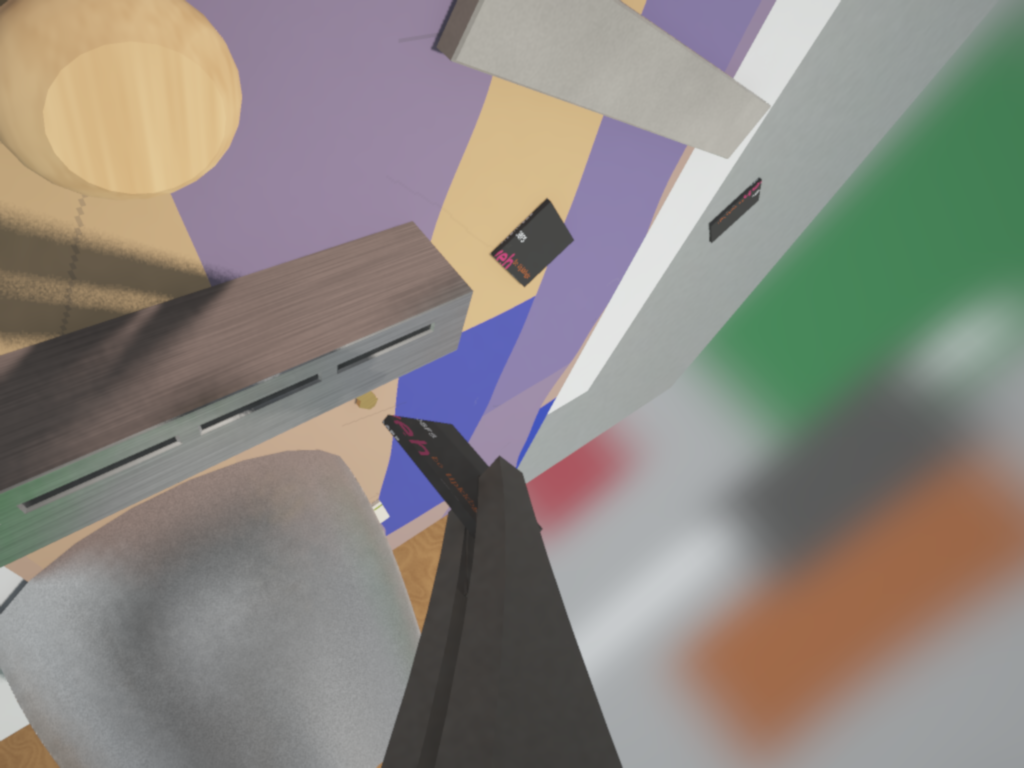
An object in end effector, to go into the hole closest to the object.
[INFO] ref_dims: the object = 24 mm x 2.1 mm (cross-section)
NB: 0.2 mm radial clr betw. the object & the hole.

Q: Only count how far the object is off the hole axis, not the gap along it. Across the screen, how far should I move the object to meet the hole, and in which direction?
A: 4.4 mm to the right

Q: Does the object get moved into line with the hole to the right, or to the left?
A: right

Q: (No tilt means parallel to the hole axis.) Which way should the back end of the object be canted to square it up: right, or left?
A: It should be canted left.

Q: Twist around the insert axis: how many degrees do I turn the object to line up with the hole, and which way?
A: 44.0°, counterclockwise

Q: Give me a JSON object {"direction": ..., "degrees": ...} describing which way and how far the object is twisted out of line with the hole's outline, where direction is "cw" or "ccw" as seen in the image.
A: {"direction": "cw", "degrees": 44.0}

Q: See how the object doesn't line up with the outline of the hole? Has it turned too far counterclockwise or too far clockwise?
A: clockwise

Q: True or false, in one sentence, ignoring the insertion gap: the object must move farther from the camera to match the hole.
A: True, it must move farther from the camera.

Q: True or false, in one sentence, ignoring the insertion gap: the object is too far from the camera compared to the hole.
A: False, it is not too far from the camera.

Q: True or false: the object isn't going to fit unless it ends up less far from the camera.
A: False

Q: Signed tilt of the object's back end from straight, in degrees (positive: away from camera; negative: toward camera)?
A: -5.9°

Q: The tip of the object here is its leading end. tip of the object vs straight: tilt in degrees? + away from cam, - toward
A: +5.9°

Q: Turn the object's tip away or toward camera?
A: toward
